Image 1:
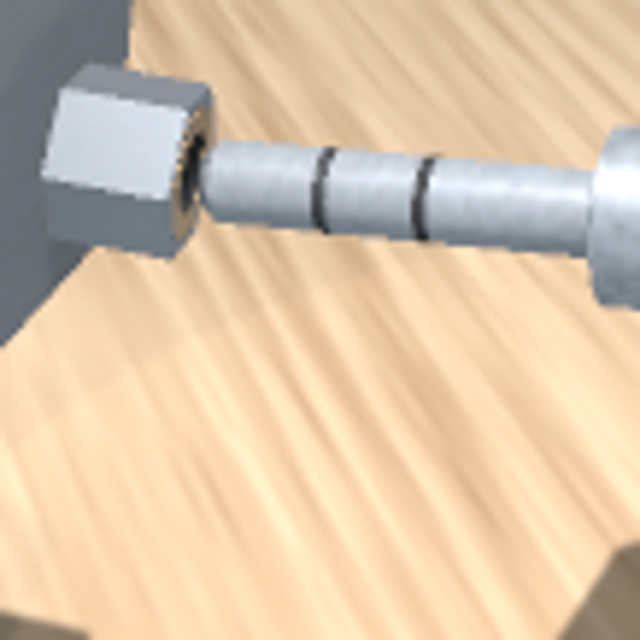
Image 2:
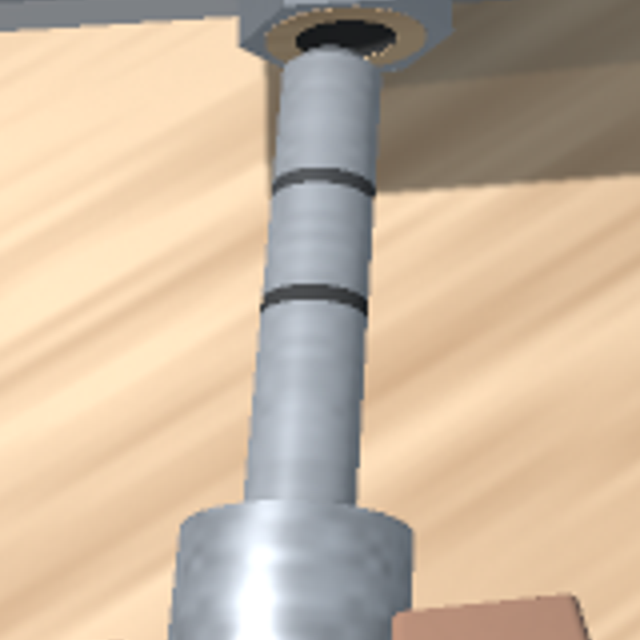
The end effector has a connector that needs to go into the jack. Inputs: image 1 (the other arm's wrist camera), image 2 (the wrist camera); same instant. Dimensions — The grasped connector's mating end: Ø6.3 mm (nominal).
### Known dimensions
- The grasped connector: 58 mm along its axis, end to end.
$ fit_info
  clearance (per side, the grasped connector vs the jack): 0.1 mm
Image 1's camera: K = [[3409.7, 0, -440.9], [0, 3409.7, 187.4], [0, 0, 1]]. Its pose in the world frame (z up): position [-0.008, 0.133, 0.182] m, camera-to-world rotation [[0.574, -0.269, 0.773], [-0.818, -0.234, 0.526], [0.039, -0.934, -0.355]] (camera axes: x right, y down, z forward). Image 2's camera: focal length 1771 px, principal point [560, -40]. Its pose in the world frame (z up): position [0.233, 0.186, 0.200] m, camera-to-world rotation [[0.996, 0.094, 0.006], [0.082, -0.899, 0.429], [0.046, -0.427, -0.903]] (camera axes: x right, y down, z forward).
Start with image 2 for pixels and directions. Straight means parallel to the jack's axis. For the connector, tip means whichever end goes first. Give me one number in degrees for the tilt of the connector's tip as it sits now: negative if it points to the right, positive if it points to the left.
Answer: -6°
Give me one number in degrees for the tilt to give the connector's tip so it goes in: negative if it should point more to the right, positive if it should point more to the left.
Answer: +6°
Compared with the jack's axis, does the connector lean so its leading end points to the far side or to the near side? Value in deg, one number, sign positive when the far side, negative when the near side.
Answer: 7
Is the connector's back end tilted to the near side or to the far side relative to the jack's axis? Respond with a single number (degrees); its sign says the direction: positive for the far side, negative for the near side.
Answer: -7
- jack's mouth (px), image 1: [191, 172]
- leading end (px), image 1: [209, 179]
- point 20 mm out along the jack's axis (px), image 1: [456, 222]
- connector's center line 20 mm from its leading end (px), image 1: [472, 203]
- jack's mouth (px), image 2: [346, 39]
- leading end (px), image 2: [333, 63]
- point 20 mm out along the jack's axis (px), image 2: [359, 344]
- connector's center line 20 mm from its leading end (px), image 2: [311, 360]
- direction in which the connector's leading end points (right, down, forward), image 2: [0.00, -0.84, 0.54]
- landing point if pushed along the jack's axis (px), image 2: [332, 40]
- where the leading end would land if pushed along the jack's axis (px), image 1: [188, 175]
